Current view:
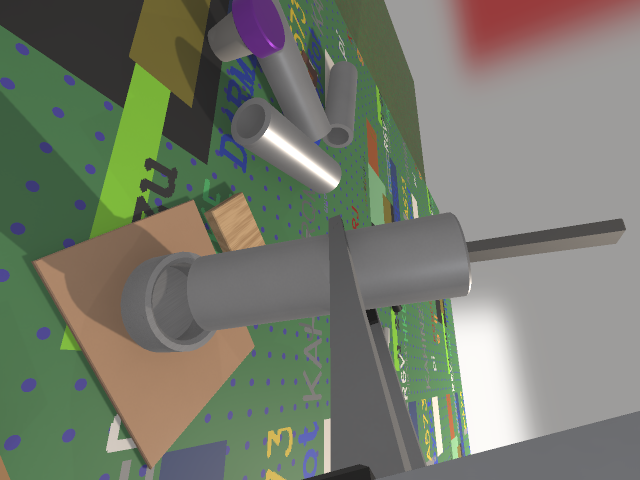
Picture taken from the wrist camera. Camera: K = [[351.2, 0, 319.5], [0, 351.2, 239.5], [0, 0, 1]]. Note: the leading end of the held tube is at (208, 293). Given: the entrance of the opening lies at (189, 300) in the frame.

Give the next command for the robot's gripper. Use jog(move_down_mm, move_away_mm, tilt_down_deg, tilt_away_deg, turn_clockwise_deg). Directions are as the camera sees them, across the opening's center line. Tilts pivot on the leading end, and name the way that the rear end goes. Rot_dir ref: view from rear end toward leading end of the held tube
jog(2.1, -1.2, 1, -16, 0)
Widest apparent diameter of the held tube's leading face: 75 px
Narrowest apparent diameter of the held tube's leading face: 38 px
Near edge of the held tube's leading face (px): (187, 295)
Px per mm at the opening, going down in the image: 2.3
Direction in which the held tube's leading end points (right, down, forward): [-0.97, 0.17, 0.17]
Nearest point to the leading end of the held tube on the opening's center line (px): (206, 298)
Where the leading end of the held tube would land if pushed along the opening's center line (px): (190, 295)
